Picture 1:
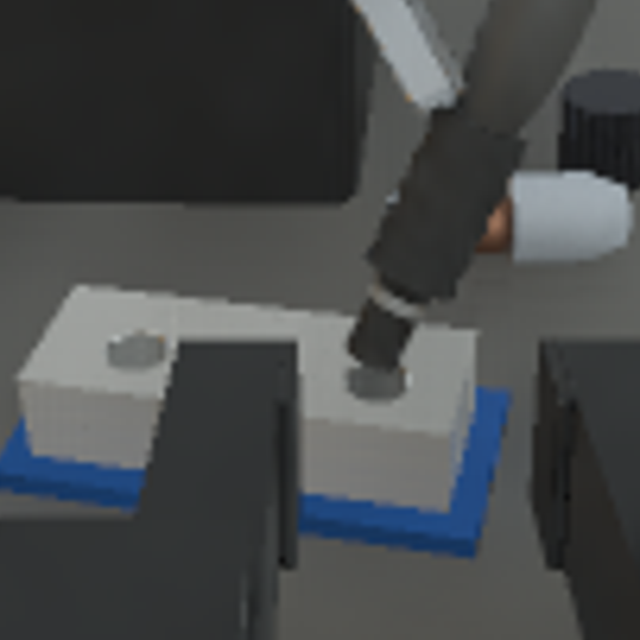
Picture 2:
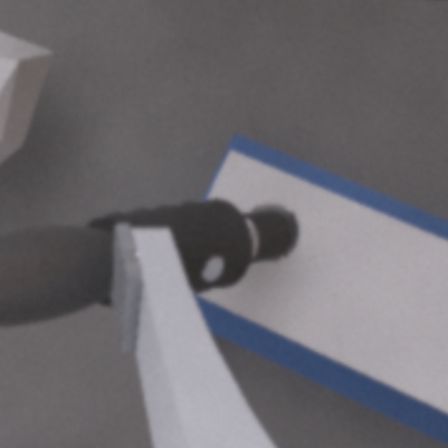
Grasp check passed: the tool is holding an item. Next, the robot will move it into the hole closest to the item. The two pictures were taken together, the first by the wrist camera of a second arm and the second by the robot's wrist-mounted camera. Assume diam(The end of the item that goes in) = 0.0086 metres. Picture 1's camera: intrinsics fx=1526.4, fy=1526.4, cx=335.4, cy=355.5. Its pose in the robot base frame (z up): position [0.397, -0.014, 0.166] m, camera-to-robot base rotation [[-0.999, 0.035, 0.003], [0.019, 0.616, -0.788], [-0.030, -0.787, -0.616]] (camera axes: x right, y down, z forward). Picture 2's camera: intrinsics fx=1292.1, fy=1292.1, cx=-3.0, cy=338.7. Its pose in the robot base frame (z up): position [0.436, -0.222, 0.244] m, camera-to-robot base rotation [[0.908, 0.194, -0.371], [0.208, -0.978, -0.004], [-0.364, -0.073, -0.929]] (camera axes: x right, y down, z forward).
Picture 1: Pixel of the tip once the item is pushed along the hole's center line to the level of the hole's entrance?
(369, 378)
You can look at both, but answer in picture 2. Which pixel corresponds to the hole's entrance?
(270, 232)
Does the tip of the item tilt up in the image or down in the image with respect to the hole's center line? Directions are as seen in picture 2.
up
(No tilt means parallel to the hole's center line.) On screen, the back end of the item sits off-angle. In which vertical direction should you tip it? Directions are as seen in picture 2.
Up
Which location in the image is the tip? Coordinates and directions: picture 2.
(273, 234)
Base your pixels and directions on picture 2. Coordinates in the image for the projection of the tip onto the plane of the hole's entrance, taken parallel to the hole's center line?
(276, 237)
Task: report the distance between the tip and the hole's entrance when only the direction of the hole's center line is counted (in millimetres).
3.7 mm
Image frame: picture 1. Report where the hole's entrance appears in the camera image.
(378, 380)
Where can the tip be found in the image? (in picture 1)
(369, 358)
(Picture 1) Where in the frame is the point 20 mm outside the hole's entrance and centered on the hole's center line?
(376, 272)
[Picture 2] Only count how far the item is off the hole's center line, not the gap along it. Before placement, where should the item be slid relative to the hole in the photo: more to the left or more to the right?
It should be slid more to the left.
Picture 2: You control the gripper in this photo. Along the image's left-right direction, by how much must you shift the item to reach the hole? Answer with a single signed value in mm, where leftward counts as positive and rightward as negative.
+1.1 mm
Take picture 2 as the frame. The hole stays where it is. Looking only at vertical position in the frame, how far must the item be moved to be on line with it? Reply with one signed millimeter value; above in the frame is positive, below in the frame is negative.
+0.9 mm
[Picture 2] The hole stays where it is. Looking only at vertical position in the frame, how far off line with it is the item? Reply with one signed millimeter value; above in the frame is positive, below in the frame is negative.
-0.9 mm
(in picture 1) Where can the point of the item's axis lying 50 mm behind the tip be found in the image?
(518, 54)
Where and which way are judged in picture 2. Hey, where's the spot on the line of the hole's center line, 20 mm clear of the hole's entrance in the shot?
(249, 213)
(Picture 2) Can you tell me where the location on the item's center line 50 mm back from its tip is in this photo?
(53, 271)
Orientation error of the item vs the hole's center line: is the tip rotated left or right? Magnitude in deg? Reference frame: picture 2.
right, 31°
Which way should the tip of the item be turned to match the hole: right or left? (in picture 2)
Left
